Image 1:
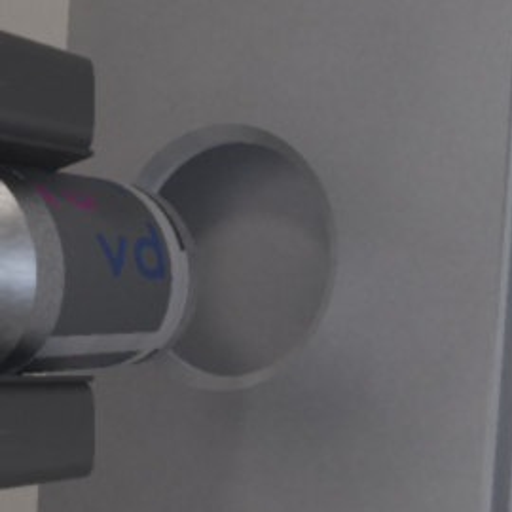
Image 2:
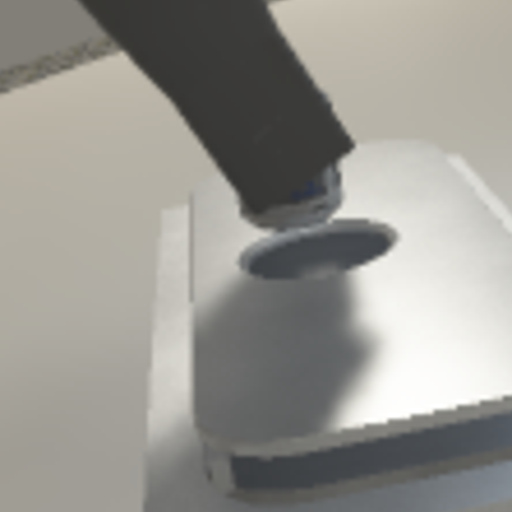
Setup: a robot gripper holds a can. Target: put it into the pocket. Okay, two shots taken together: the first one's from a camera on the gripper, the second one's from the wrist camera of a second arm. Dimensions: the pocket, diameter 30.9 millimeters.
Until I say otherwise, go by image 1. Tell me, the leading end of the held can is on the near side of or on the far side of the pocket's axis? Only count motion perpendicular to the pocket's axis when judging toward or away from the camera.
Far side
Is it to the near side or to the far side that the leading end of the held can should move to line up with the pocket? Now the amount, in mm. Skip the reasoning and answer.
Near side, 4 mm
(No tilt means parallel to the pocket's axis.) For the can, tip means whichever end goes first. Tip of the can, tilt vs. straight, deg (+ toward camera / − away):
-1.6°
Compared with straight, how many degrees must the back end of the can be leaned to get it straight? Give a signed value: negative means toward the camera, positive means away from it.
+1.6°
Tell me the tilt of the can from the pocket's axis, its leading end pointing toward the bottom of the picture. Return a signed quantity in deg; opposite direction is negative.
-4.7
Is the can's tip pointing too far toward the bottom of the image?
No
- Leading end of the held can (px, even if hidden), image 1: (135, 275)
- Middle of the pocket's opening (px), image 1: (220, 257)
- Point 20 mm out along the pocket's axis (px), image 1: (90, 232)
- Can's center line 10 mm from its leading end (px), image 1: (65, 272)
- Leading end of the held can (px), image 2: (293, 214)
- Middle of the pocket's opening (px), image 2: (318, 247)
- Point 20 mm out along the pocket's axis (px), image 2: (302, 156)
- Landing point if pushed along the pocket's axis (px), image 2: (300, 256)
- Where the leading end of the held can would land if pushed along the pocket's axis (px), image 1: (191, 283)
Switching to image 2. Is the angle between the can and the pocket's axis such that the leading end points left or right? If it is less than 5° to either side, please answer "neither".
neither
